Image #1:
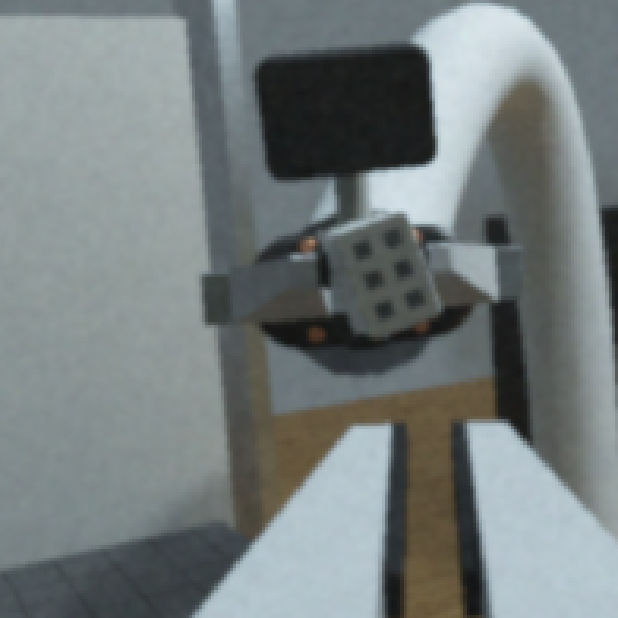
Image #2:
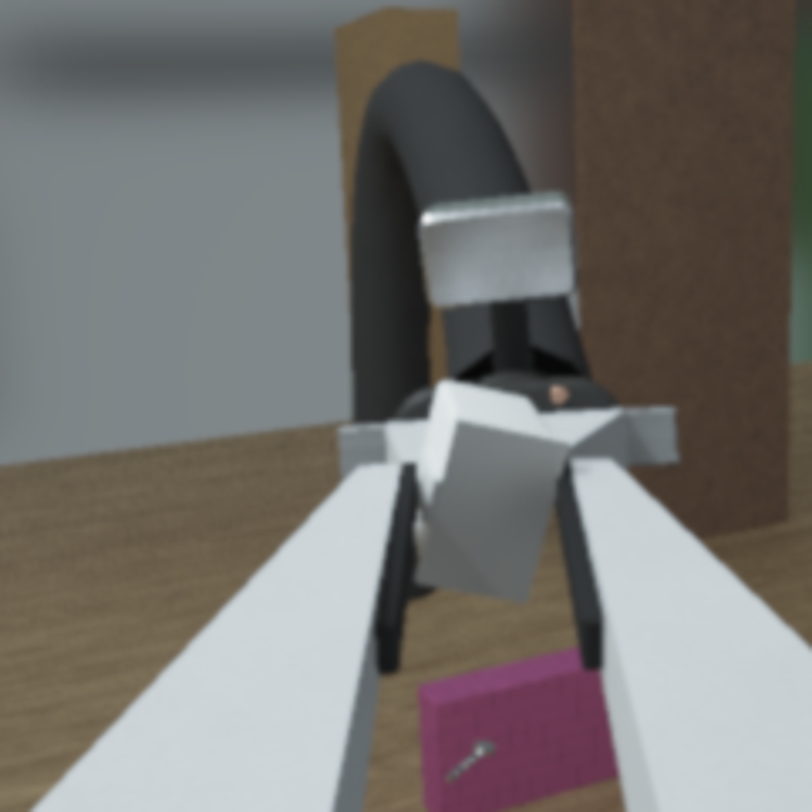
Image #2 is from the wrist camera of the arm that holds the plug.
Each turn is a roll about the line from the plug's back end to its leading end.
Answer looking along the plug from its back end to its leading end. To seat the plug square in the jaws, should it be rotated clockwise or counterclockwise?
counterclockwise
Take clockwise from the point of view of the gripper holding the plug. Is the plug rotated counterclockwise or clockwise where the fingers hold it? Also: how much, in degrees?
15° clockwise
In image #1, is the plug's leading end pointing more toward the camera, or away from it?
toward
